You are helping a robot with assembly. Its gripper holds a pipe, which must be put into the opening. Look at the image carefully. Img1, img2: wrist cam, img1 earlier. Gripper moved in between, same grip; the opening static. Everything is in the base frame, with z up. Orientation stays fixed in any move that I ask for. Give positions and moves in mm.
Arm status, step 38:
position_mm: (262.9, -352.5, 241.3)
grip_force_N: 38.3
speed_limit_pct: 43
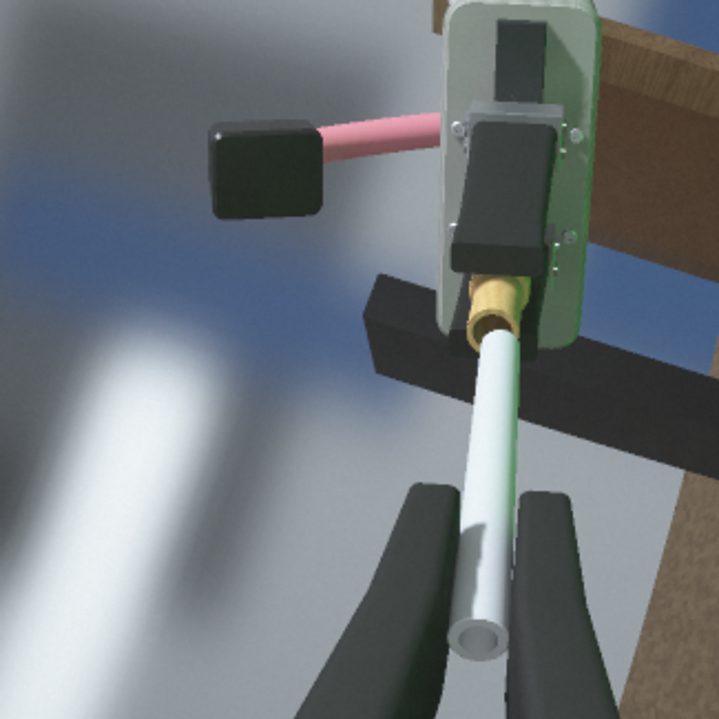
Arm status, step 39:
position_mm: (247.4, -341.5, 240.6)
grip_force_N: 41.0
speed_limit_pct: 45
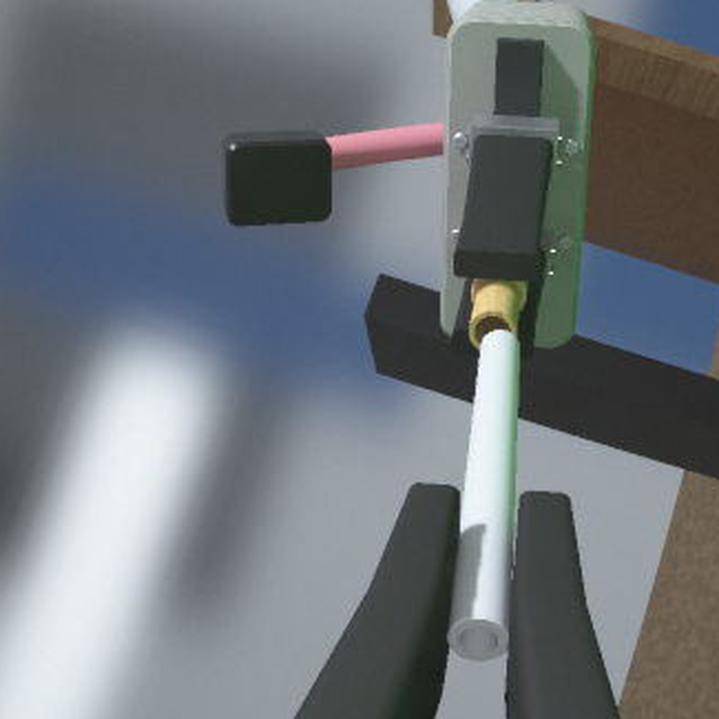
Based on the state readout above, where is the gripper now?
(247.4, -341.5, 240.6)

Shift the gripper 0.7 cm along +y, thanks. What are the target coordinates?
(247.4, -334.5, 240.6)

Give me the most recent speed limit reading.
45%
